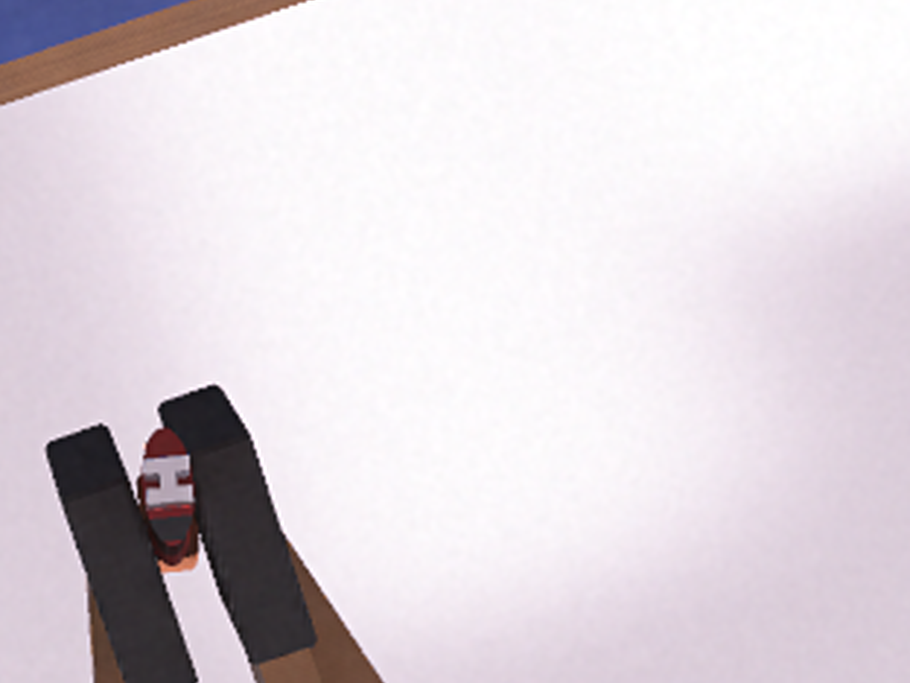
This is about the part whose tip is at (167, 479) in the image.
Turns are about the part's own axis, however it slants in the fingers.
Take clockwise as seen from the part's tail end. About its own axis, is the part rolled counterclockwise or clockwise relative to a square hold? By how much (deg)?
13° counterclockwise
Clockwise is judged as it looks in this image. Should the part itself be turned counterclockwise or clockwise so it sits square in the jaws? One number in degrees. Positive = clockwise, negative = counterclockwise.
-13
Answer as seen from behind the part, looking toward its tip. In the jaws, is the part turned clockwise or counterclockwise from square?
Counterclockwise
